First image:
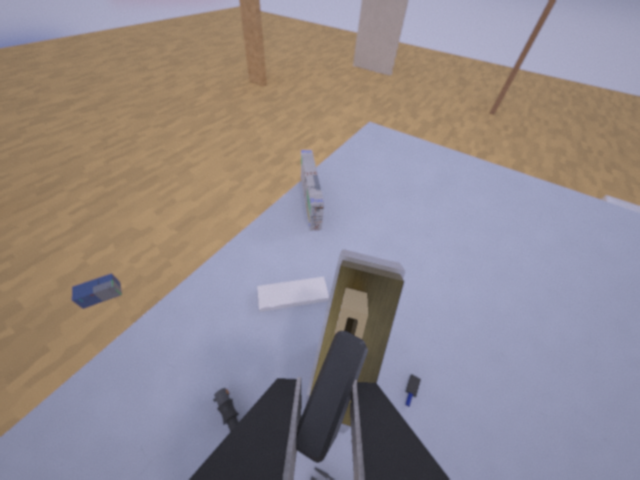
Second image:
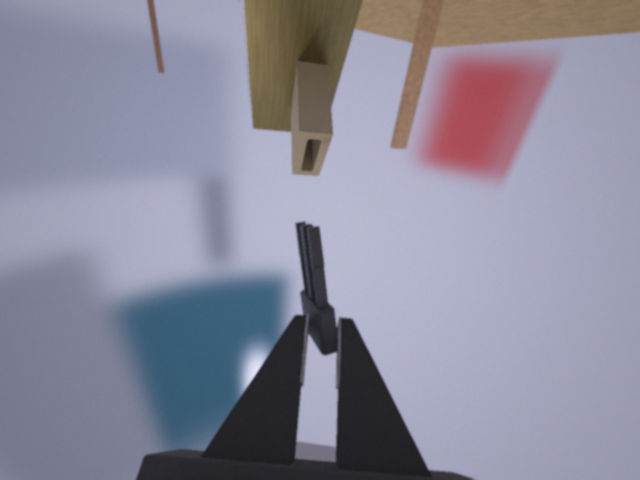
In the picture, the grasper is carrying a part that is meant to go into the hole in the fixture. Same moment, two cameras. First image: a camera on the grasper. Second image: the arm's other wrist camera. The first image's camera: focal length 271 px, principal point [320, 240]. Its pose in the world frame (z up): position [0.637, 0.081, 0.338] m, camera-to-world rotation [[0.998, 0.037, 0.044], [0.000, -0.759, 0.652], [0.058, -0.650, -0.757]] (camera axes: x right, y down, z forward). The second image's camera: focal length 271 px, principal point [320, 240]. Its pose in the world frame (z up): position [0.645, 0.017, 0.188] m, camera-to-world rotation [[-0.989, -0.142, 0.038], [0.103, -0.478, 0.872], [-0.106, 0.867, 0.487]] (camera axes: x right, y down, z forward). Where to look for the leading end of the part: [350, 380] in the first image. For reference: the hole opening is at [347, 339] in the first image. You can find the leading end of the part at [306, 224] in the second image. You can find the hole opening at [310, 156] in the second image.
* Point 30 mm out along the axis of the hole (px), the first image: [343, 378]
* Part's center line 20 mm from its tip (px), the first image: [344, 383]
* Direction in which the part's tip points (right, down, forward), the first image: [0.19, 0.41, 0.89]
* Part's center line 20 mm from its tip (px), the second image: [312, 275]
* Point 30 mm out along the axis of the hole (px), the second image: [313, 225]
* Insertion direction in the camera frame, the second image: [-0.05, -0.95, 0.31]
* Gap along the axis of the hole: 29.6 mm
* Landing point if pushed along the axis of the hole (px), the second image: [304, 155]
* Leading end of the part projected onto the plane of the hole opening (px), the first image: [352, 341]
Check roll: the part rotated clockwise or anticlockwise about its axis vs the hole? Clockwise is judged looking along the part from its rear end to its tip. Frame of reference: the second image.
Clockwise
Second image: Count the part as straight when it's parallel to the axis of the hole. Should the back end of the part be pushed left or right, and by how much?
Left, 5°
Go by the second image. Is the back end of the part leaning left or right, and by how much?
Right, 5°
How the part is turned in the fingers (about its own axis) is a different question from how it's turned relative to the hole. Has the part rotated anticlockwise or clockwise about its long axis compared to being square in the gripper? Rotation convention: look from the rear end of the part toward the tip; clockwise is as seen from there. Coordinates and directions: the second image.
Clockwise
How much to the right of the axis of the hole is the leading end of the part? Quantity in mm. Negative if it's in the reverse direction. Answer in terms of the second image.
-2.5
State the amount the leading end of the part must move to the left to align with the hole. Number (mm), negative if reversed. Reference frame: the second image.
-2.5
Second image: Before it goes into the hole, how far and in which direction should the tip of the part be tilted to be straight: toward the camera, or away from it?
30° away from the camera
